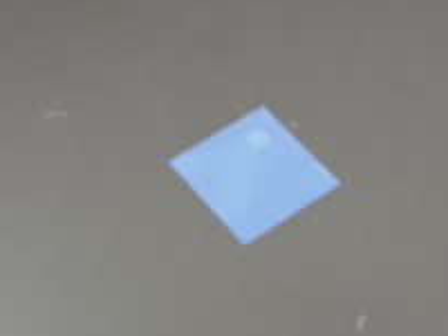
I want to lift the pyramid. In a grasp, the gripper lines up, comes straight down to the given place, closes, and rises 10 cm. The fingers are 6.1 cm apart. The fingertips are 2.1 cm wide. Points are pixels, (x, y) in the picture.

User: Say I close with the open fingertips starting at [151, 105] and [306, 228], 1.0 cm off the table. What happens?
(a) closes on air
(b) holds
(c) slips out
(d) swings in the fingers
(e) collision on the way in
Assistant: c
